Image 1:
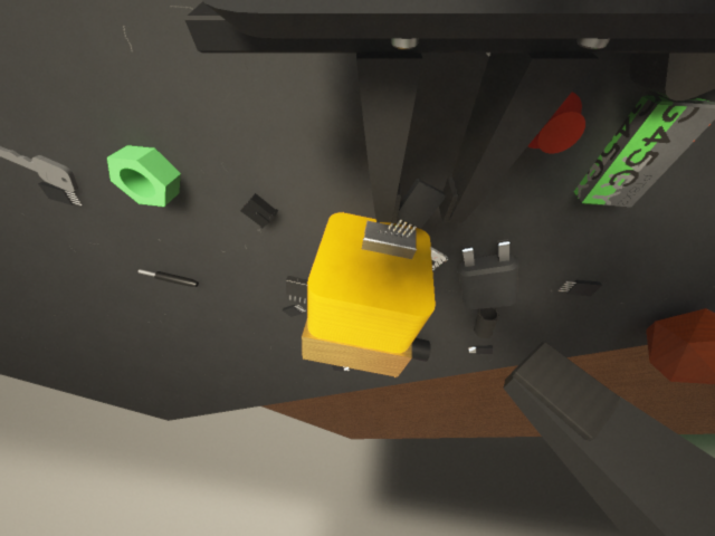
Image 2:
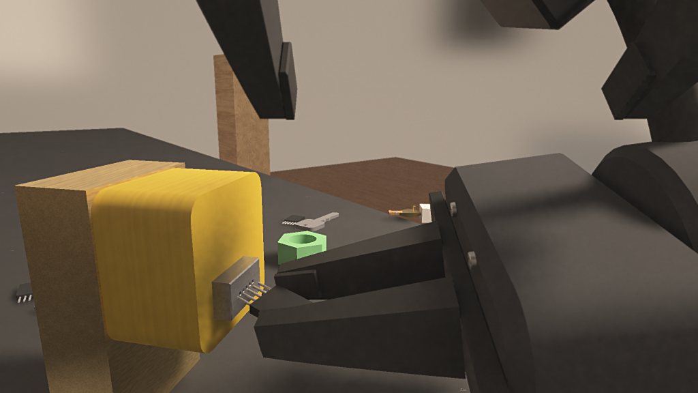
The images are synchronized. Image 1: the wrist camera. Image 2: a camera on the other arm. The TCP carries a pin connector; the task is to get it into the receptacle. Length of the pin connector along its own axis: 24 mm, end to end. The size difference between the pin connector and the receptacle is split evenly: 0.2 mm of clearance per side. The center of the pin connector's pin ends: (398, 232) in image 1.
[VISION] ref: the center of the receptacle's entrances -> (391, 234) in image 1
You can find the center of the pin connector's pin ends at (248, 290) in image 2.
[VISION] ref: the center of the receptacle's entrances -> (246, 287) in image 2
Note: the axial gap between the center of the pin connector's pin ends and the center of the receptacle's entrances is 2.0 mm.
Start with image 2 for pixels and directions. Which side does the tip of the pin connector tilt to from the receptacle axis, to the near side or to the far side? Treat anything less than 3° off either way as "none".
far side

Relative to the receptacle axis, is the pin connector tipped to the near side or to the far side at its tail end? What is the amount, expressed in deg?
12° to the near side

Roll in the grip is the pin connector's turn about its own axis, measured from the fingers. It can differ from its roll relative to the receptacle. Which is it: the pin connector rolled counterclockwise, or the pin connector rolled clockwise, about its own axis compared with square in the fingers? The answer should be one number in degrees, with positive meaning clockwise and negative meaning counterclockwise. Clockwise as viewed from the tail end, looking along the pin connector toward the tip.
-4

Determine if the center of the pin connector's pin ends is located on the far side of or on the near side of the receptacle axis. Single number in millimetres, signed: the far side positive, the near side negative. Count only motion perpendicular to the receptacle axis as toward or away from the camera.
-2.8

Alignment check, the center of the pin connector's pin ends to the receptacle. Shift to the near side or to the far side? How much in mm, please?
2.8 mm to the far side

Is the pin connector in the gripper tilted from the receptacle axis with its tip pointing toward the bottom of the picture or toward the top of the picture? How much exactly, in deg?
17° up

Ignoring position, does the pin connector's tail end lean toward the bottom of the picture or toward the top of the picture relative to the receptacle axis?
down

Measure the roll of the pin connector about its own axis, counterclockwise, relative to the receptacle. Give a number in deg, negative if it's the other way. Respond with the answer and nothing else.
9

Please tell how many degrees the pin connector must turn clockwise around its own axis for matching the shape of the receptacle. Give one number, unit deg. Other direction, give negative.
9

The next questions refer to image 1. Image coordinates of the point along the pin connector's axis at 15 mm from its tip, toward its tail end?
(418, 205)

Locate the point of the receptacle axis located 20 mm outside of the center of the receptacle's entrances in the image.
(403, 196)

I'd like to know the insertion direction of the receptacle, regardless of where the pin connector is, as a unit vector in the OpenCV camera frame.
[-0.14, 0.65, 0.74]

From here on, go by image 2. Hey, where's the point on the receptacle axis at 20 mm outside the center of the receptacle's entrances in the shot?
(300, 293)

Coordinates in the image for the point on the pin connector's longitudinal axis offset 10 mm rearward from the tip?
(270, 301)

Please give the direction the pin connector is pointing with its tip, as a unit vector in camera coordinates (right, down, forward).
[-0.84, -0.30, 0.45]

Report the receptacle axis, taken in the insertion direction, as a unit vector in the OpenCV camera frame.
[-0.98, -0.06, 0.21]

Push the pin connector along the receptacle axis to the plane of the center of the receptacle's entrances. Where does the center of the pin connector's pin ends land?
(242, 289)

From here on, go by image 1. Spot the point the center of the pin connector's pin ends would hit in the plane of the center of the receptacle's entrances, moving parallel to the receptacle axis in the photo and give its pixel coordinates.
(397, 236)
